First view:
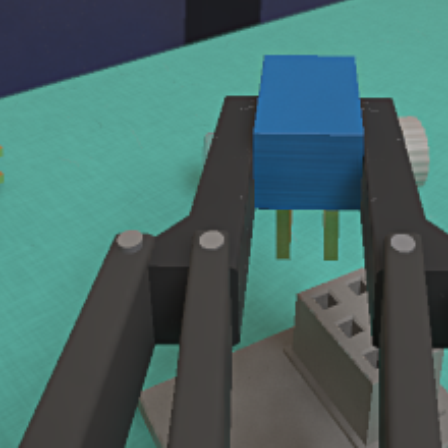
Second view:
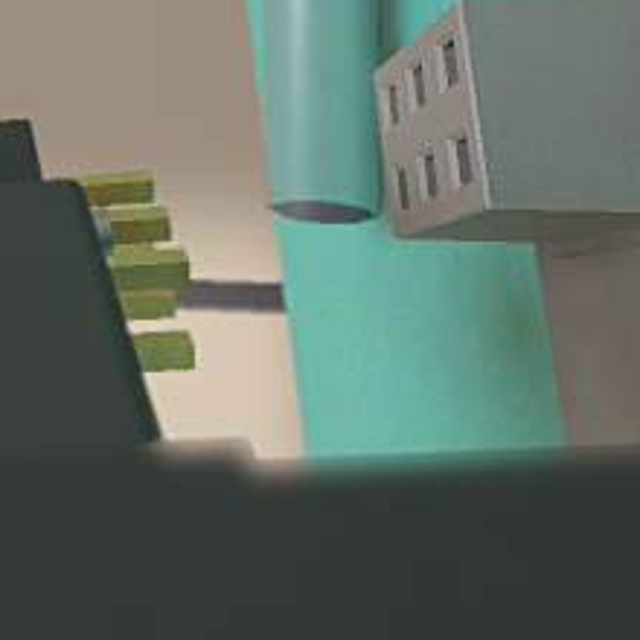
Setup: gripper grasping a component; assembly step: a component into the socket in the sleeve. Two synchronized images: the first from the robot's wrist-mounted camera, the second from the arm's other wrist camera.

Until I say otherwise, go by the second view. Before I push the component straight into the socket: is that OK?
No. Tilt the component's back end 6 degrees toward the top of the picture and 4 degrees further from the camera, pivoting on its leading end. Twist it 33 degrees anticlockwise, as seen from its back end. Move the component 18.4 mm toward the top of the picture and 6.4 mm nearer to the camera. Then push it straight in.

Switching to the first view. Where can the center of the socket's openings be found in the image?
(367, 318)

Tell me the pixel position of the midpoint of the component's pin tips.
(307, 222)

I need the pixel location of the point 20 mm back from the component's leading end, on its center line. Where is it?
(308, 160)

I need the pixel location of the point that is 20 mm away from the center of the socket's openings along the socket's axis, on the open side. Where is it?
(374, 258)

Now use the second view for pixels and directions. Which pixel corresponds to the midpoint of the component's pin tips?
(170, 262)

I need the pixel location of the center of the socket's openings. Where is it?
(421, 129)

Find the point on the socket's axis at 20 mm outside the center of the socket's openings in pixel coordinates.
(259, 128)

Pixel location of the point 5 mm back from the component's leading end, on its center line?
(134, 264)

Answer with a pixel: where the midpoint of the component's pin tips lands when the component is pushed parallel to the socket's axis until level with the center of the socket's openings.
(416, 270)

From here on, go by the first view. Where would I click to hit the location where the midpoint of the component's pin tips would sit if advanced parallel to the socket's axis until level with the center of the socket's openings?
(299, 320)
